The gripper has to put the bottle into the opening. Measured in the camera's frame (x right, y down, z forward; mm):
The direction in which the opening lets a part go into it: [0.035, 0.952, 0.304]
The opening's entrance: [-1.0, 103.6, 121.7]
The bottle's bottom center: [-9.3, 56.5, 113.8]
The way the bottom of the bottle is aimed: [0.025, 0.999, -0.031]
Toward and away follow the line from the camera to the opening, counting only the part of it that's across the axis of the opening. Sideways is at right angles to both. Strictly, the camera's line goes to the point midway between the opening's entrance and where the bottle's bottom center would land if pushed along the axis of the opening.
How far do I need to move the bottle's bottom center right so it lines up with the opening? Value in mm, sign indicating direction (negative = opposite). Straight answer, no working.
6
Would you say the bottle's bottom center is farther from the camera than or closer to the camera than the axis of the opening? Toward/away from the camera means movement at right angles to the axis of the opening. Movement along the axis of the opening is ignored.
farther
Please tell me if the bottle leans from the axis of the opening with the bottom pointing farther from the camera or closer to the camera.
closer
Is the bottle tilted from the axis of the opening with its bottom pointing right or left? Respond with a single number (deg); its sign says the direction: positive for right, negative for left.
-2
